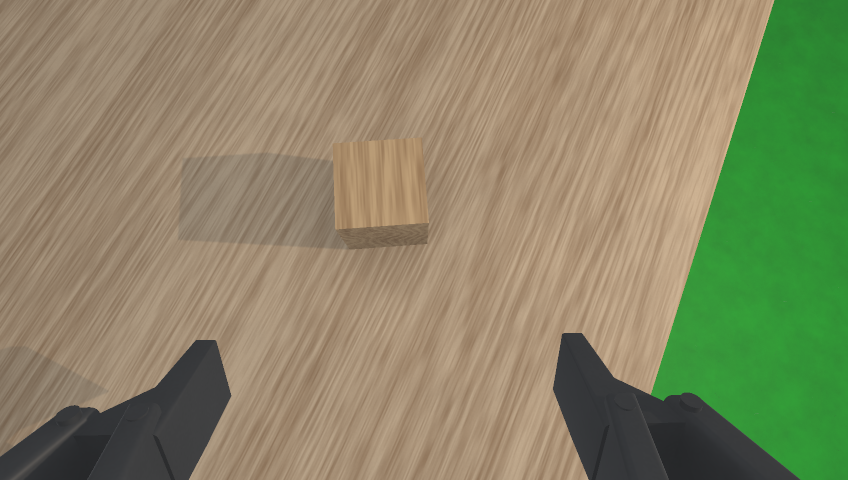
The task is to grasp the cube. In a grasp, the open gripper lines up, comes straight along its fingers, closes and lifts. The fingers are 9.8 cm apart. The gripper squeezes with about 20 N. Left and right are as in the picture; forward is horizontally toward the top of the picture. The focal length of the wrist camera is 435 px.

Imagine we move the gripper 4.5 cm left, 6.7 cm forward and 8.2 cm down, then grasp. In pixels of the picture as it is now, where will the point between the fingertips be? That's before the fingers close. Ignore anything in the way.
[315, 223]

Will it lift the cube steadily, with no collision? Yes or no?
No

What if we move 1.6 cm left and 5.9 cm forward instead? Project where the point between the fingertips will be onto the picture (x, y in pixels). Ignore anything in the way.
[346, 179]

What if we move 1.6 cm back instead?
[390, 422]

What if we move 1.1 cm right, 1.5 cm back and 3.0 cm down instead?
[427, 405]

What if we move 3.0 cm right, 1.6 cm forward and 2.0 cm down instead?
[480, 316]

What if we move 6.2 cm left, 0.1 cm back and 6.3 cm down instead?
[256, 362]

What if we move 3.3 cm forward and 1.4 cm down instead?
[395, 263]

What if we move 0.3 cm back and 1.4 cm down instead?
[394, 373]
